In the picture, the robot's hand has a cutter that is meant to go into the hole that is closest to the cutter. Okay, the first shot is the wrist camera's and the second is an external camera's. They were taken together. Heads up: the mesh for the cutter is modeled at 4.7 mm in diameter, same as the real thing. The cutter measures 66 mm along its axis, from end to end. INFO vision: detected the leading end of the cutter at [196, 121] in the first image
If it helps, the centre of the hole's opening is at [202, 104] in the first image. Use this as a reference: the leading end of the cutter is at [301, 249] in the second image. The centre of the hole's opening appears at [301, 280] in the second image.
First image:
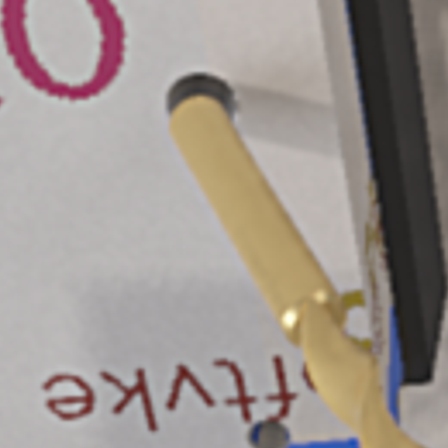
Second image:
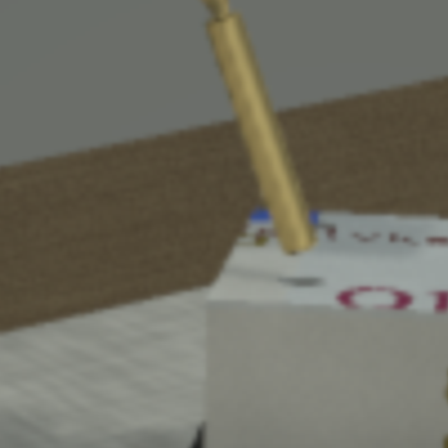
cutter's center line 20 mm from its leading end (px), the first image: [274, 251]
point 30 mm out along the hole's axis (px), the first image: [167, 323]
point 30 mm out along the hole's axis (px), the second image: [309, 36]
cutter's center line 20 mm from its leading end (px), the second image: [248, 94]
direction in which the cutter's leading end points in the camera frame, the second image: [0.32, 0.91, 0.26]
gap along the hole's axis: 0.4 cm
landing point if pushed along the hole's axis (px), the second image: [300, 282]
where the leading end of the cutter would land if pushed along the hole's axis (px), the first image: [200, 94]

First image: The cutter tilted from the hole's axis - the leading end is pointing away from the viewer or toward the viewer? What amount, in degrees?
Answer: 5° away

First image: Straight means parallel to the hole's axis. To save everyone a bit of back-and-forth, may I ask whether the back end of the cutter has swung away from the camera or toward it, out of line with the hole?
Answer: Toward

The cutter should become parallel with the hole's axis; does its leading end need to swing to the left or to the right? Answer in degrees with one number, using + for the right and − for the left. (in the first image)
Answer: 20

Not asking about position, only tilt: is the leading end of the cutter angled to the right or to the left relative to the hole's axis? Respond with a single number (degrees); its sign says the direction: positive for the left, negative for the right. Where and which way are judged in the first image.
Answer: 20

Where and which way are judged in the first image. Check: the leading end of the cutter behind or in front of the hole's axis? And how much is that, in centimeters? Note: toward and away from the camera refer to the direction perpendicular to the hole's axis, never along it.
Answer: 0.1 cm in front

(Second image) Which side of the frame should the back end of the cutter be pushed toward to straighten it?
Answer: Right

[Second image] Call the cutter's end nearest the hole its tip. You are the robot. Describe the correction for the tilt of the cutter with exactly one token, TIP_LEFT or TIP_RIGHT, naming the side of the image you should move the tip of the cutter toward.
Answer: TIP_LEFT

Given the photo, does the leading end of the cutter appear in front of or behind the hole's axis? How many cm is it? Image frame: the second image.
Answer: 0.1 cm in front

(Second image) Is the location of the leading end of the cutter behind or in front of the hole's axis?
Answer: in front
